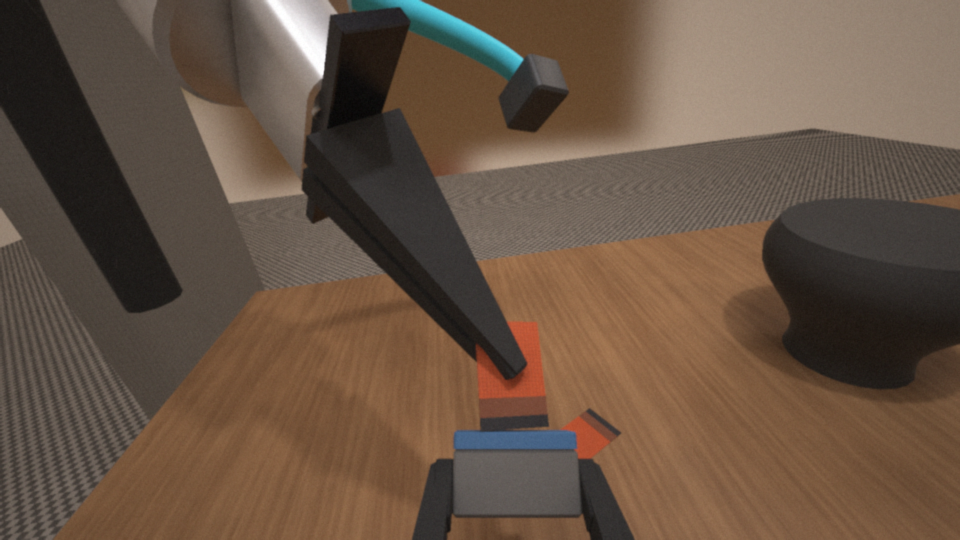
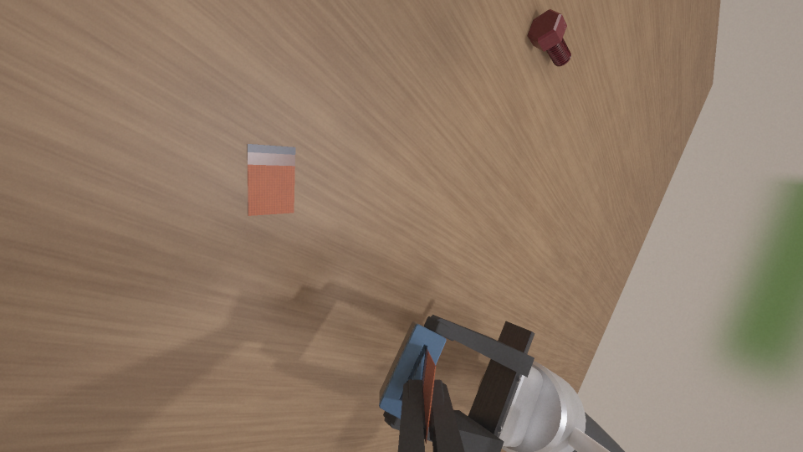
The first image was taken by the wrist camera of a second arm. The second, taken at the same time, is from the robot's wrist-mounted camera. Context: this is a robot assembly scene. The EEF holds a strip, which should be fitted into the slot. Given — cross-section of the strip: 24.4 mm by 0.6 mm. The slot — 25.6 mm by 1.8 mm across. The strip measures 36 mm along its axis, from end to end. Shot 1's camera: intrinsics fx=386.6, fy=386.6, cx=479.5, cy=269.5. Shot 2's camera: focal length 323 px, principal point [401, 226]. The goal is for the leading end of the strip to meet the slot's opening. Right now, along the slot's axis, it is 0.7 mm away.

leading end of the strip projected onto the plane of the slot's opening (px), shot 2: [422, 375]
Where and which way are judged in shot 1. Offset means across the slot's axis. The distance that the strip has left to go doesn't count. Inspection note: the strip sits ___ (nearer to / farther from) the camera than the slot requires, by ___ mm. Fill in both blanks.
Nearer to, 4.2 mm
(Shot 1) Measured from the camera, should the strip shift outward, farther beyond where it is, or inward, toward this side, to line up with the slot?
Outward
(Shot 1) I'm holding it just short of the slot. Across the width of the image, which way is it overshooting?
To the right.
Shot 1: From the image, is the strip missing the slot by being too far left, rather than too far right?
No
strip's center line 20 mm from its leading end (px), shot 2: [426, 389]
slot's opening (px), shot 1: [513, 430]
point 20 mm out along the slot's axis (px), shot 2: [418, 382]
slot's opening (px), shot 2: [413, 372]
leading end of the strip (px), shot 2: [422, 375]
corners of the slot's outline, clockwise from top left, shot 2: [423, 344], [427, 346], [402, 401], [399, 399]
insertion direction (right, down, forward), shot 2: [-0.06, 0.23, 0.97]
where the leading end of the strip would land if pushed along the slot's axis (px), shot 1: [515, 431]
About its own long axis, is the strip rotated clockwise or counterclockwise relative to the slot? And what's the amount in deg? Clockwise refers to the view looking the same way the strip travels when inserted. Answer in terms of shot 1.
18° counterclockwise
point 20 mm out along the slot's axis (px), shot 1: [511, 370]
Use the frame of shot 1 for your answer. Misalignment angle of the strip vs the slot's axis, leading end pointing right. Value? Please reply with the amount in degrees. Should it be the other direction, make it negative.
3
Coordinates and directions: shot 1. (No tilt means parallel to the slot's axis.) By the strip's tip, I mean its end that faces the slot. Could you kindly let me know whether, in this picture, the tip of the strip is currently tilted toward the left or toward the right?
The tip is tilted toward the right.
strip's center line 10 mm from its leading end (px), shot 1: [513, 397]
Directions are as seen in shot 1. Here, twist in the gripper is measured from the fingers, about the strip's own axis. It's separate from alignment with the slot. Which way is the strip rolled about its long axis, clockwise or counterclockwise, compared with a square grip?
clockwise
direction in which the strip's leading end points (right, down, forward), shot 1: [0.06, 0.93, -0.37]
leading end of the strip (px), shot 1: [515, 429]
